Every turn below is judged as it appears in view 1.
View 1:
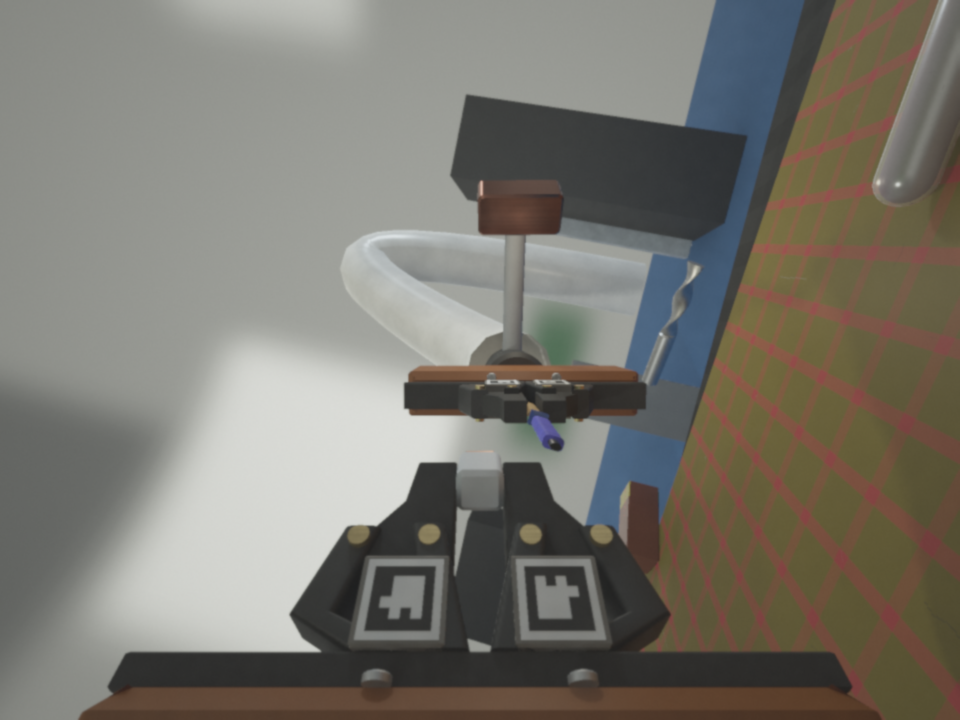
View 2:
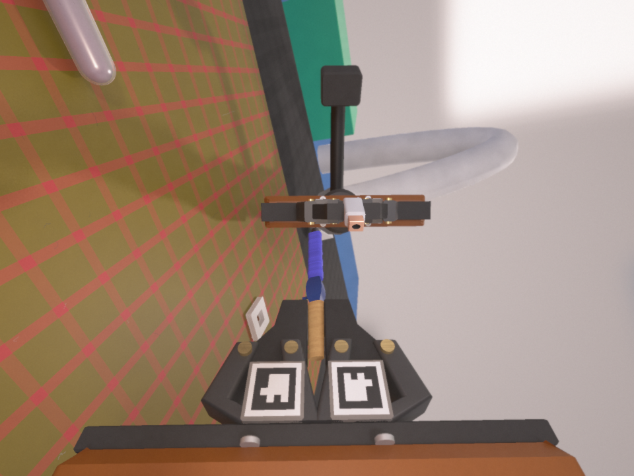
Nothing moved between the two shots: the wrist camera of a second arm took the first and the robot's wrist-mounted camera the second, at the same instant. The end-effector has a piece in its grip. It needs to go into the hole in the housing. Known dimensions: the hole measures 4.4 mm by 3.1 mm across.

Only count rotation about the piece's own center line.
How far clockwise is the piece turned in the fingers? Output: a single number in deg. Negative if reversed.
17

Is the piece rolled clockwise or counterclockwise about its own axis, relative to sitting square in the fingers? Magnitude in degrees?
Clockwise, 17 degrees
